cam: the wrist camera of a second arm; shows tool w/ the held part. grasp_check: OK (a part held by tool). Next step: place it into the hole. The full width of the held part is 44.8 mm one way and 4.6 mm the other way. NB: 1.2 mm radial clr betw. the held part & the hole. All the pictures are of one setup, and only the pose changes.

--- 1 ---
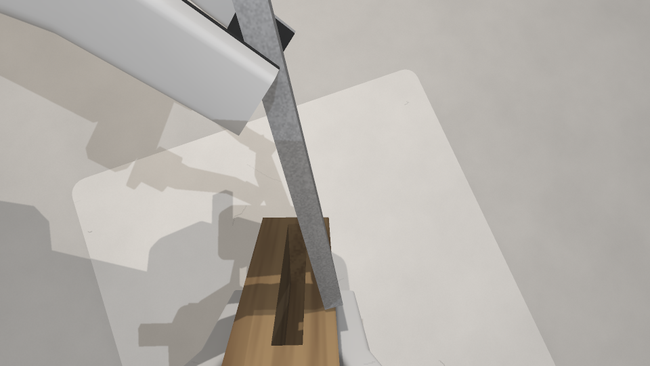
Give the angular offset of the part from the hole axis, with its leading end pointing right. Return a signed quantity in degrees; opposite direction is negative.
11.7

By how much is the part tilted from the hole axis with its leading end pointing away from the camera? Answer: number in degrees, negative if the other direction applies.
5.0

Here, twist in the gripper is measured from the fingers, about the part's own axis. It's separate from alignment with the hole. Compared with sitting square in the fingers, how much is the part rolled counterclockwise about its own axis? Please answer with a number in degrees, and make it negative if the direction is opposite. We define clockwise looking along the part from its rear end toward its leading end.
6.1

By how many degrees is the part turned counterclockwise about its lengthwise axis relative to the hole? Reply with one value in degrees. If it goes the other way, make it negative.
6.1

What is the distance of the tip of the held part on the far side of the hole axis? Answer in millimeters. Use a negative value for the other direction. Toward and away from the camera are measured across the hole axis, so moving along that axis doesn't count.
6.9
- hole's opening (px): (293, 270)

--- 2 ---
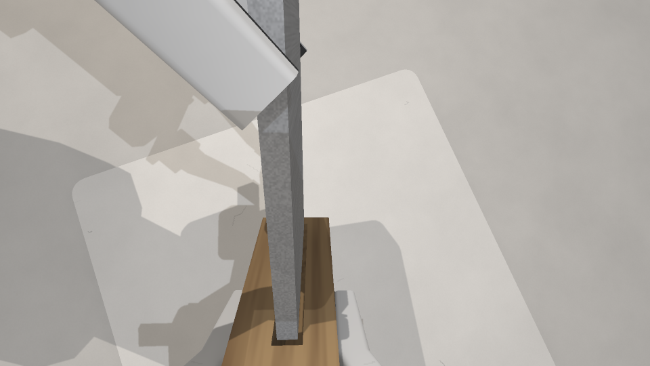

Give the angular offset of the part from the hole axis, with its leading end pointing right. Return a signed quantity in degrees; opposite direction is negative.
0.1

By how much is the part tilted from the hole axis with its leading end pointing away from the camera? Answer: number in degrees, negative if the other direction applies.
0.4

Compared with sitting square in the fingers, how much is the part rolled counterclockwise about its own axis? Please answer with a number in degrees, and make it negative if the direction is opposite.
0.0

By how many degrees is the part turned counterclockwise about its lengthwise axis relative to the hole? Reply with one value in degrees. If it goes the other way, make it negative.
0.0

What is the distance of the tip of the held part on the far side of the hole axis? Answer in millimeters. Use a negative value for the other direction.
-0.1
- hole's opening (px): (293, 270)

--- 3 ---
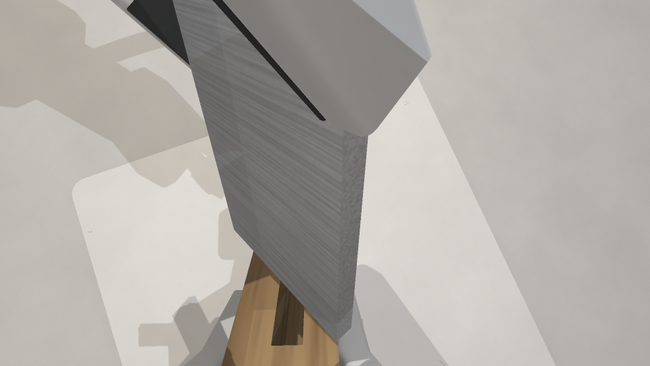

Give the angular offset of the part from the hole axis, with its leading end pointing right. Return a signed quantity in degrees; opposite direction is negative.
2.6

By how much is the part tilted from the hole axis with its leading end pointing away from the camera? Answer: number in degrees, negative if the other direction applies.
11.0

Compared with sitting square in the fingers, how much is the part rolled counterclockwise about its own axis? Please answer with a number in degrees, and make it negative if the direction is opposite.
6.6

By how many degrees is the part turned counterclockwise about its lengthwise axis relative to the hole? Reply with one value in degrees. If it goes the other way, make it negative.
40.5

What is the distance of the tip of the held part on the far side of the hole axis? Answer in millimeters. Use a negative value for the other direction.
-5.8
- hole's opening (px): (293, 270)

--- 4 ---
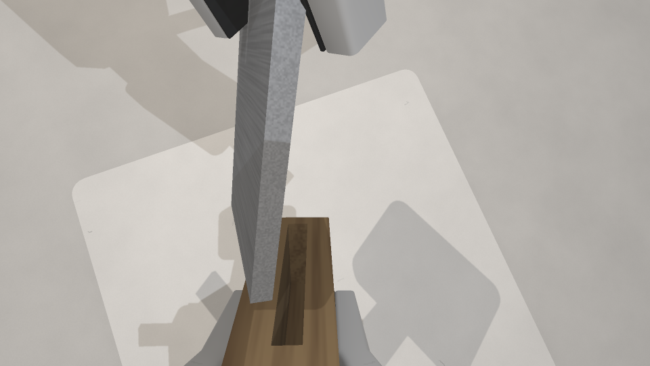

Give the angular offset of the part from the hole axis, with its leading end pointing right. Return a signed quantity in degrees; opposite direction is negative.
-8.9

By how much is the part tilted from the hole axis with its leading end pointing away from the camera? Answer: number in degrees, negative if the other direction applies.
-3.1

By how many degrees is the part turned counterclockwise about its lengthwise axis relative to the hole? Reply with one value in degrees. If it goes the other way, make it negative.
18.7
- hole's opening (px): (293, 270)

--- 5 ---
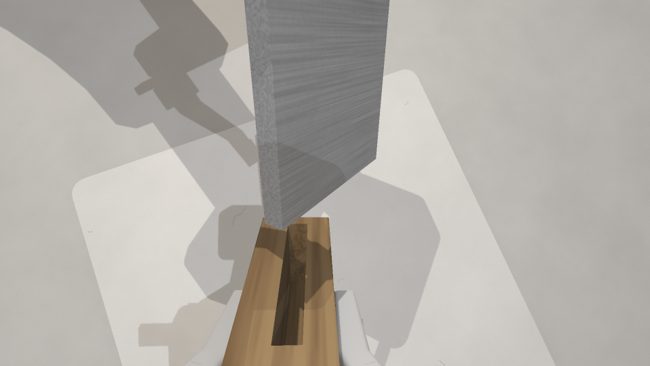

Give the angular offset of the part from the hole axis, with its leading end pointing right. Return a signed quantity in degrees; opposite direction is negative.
0.2

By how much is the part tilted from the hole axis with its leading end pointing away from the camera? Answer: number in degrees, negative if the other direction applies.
-0.1

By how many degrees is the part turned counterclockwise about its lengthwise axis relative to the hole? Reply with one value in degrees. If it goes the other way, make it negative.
-33.9

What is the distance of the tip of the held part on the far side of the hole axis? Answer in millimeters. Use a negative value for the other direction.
0.9
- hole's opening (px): (293, 270)
